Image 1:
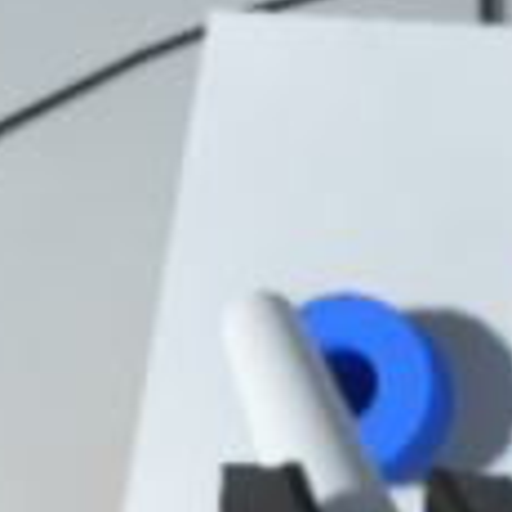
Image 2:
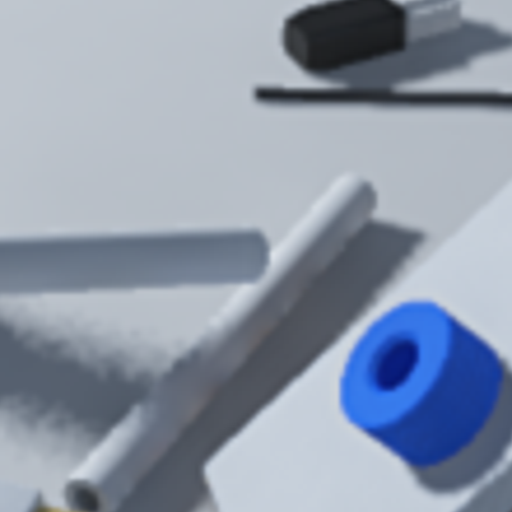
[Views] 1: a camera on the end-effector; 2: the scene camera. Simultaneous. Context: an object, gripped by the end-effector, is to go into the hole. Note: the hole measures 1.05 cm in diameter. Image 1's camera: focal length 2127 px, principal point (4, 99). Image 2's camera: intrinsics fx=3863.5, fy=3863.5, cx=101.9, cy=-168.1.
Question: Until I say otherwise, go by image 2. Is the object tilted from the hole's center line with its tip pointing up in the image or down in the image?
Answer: Up
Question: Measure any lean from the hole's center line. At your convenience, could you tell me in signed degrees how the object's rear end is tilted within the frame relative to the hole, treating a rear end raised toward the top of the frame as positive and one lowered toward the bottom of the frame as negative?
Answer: -27°
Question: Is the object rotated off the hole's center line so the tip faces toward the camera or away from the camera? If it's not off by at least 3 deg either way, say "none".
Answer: Away
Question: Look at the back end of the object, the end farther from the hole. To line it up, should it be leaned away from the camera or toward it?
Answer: Away
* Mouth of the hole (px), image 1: (341, 382)
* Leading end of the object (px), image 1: (262, 330)
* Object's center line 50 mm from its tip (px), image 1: (305, 435)
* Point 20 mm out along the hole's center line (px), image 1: (302, 356)
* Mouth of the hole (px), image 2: (393, 362)
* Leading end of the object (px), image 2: (249, 254)
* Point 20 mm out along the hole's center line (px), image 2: (318, 306)
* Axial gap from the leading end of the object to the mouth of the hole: 38.1 mm
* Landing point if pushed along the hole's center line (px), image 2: (393, 362)
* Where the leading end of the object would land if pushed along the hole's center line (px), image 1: (341, 382)
